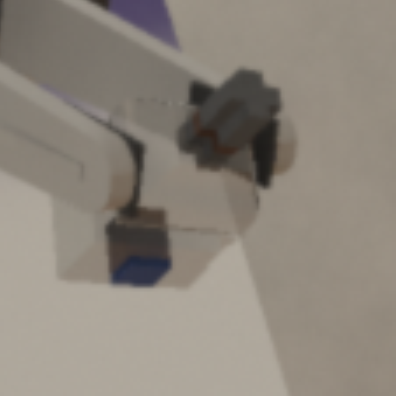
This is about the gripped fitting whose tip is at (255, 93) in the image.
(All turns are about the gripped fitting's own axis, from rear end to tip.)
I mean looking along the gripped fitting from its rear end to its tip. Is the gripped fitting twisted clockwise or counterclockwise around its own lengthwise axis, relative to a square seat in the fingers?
counterclockwise

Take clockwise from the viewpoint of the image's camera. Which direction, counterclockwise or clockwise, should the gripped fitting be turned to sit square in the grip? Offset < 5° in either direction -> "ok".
counterclockwise

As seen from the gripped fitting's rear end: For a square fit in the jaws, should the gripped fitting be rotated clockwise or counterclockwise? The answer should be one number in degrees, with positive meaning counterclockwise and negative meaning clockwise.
-19
